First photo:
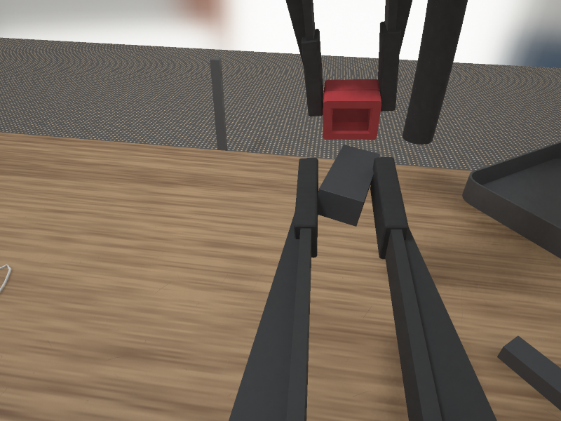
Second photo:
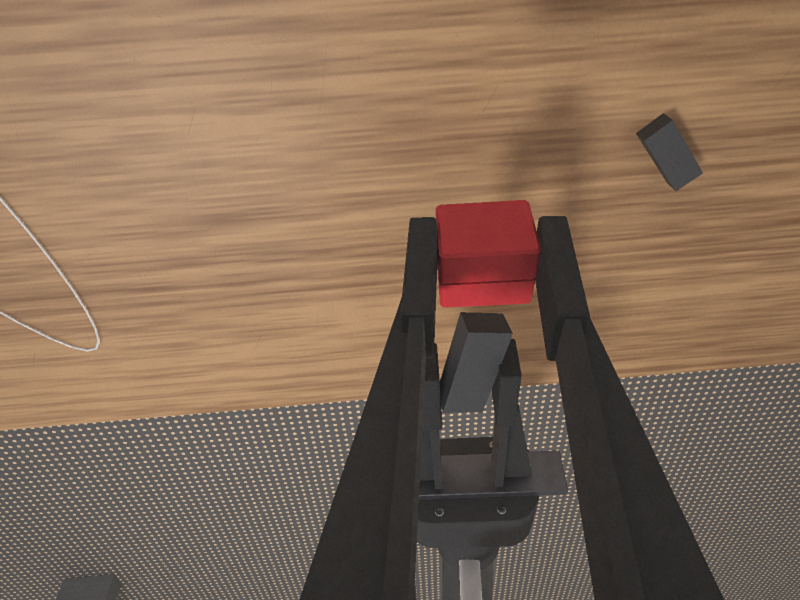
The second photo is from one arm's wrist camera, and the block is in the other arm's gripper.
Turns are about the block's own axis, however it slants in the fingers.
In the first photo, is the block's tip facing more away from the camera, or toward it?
Away
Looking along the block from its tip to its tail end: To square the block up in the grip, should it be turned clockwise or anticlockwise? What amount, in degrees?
Clockwise, 10 degrees
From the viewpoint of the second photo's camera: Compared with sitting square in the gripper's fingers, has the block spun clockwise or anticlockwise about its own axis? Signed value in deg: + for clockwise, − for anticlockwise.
-10
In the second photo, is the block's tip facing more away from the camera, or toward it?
Toward
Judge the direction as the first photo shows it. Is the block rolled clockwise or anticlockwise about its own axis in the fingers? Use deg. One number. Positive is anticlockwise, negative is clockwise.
-10
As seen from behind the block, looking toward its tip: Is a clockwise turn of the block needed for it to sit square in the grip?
No
